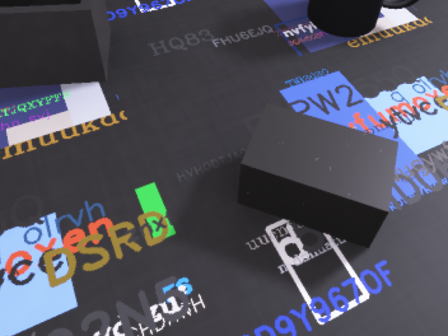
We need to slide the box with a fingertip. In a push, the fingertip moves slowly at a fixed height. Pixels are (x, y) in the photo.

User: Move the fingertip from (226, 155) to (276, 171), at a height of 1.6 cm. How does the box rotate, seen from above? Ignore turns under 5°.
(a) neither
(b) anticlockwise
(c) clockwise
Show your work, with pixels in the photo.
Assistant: In the photo, it goes mostly right.
The center of mass is at (316, 173). Projected to the push's height, it's at (314, 178).
The push's line passes through the center of mass.
Pushing right, through the center of mass, slides it with almost no turn.
Answer: a
